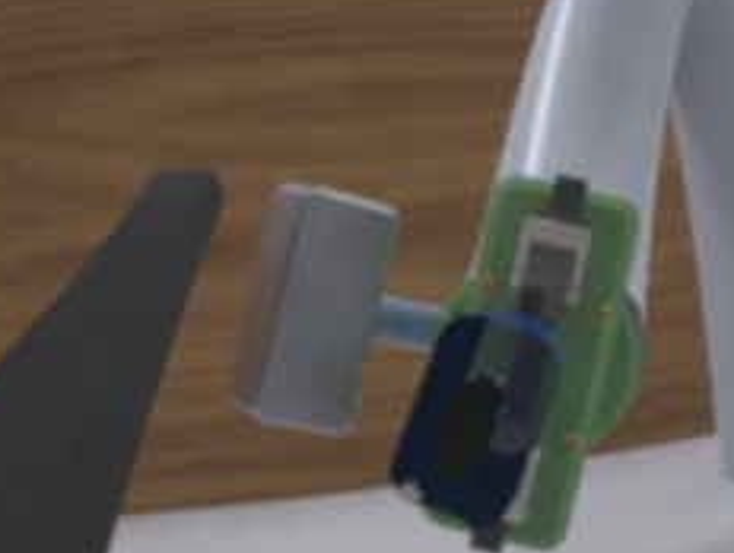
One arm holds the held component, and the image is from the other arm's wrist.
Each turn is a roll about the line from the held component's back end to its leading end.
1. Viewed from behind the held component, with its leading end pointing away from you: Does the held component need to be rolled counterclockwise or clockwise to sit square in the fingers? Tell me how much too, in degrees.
7° clockwise
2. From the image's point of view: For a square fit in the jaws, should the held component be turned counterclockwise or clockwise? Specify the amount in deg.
7° counterclockwise
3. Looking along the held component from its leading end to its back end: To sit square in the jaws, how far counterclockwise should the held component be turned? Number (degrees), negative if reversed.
+7
